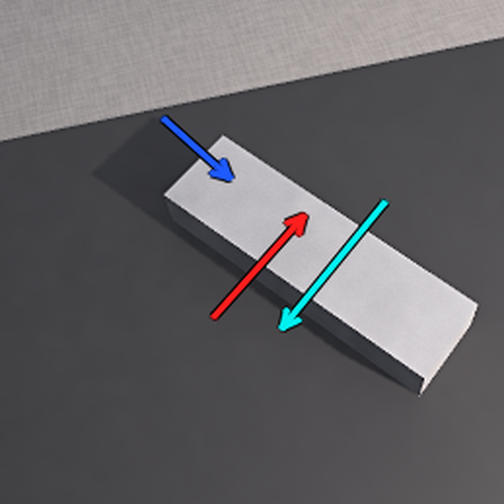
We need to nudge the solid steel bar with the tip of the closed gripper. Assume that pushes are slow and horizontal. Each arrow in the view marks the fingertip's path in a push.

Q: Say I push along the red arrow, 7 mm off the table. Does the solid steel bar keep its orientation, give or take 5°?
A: No.
